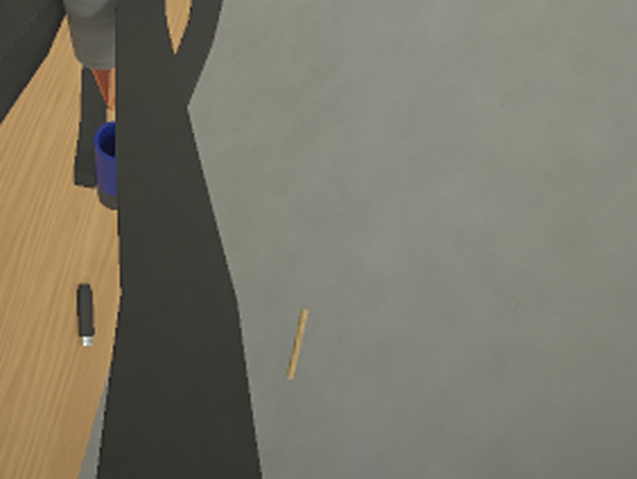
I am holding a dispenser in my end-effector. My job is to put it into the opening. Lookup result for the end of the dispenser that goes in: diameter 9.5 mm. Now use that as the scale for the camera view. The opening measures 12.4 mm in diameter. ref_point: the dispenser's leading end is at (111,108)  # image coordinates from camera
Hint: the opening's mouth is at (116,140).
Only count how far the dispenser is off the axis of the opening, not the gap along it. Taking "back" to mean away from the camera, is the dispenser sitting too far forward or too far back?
too far back
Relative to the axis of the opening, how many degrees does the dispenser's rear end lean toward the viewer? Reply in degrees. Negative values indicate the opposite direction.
-1
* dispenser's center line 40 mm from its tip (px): (99,32)
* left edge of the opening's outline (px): (98,140)
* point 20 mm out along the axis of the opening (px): (117,113)
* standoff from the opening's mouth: 17.0 mm
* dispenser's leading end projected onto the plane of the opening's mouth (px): (111,131)
